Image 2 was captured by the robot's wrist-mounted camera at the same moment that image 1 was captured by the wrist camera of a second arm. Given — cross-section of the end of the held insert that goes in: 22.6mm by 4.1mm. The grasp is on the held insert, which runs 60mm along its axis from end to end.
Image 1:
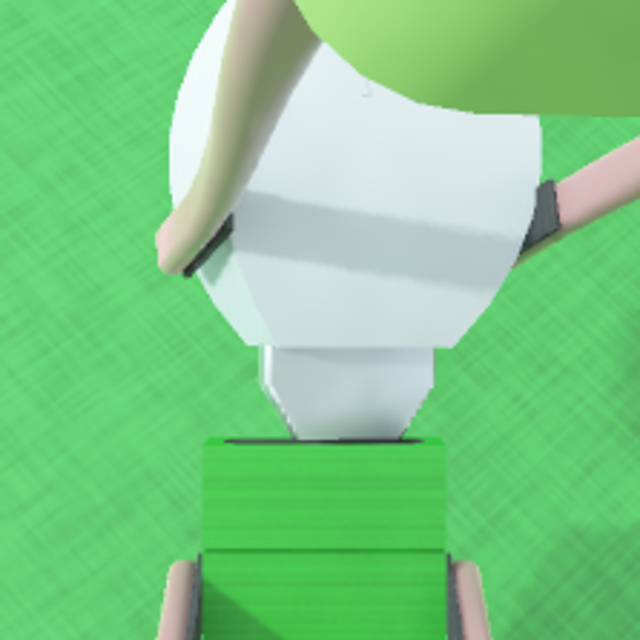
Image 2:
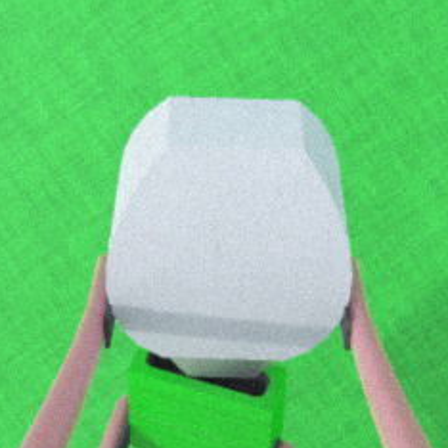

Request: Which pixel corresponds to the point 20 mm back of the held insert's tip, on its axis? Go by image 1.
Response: (348, 277)
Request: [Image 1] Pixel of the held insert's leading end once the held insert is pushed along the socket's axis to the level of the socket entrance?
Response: (347, 441)
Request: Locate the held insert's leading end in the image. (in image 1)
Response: (347, 438)
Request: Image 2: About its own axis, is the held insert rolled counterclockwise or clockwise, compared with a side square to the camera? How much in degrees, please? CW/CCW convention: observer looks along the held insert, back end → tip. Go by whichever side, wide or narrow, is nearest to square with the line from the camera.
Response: 1.8° counterclockwise
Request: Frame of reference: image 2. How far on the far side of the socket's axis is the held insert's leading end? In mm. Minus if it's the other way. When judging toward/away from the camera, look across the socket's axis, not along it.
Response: -0.8
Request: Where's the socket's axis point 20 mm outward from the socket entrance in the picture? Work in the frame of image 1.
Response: (324, 279)
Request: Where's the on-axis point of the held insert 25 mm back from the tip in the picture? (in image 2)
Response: (226, 277)
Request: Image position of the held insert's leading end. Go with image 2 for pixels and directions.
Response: (221, 371)
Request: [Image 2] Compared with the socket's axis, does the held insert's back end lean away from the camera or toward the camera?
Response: away
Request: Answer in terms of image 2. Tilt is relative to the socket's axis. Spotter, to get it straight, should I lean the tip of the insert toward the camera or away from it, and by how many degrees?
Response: Away from the camera, 1.5°
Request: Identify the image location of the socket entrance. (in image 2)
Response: (207, 369)
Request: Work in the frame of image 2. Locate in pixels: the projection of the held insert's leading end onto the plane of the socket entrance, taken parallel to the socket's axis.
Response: (221, 373)
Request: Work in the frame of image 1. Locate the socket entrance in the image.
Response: (324, 441)
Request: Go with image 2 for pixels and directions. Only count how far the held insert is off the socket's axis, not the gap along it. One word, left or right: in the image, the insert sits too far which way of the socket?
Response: right
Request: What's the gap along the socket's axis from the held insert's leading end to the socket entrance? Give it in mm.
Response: 0.3 mm
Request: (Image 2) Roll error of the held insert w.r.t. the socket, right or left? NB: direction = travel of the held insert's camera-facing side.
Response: right
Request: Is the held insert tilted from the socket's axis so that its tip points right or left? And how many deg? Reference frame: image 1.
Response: 0.6° left
